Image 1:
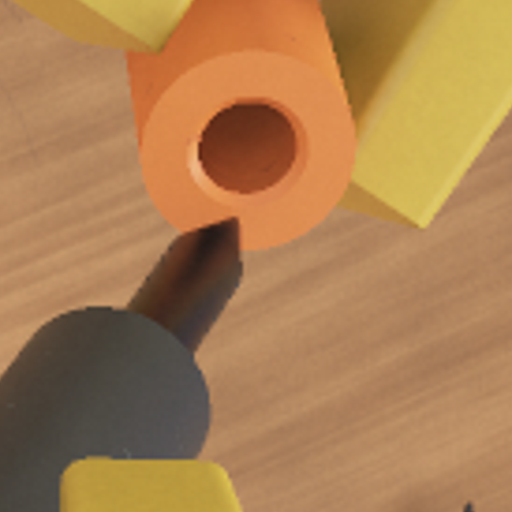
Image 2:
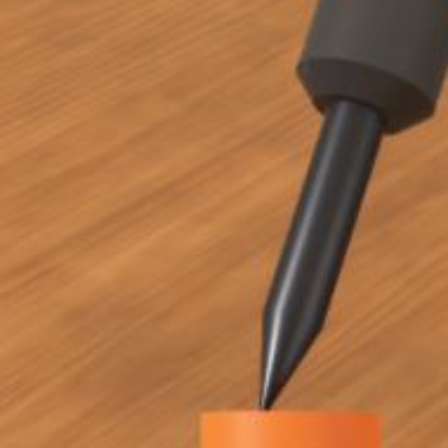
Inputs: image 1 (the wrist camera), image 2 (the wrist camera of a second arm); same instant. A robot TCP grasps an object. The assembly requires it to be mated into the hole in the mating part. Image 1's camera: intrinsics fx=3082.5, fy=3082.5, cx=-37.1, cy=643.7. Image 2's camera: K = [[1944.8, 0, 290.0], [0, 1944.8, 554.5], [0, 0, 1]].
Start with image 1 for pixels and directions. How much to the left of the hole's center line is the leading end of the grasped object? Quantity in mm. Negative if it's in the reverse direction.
1.7

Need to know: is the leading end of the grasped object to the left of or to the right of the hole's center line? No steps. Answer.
Left

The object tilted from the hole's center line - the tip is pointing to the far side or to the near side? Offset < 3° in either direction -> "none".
Far side

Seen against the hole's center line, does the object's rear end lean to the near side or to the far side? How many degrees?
Near side, 6.7°

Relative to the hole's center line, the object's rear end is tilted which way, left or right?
Left

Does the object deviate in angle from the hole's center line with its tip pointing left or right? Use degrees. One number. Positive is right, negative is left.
18.7

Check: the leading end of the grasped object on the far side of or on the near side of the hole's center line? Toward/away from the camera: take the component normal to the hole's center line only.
Far side

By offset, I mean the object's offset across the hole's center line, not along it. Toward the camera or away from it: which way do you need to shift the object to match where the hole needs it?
Toward
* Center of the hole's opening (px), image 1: [248, 152]
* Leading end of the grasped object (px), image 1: [234, 222]
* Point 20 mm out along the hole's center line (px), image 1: [279, 300]
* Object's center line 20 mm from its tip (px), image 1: [142, 355]
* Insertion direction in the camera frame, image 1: [-0.01, -0.54, 0.84]
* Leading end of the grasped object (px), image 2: [263, 410]
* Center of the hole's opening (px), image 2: [290, 412]
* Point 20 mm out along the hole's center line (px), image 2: [290, 137]
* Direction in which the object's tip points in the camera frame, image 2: [-0.30, 0.95, -0.11]
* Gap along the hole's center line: 0.3 mm
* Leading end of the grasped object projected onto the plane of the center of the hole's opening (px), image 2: [263, 413]
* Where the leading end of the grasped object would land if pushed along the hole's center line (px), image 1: [233, 220]

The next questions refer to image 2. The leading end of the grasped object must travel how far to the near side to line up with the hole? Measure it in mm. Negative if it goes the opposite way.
4.1
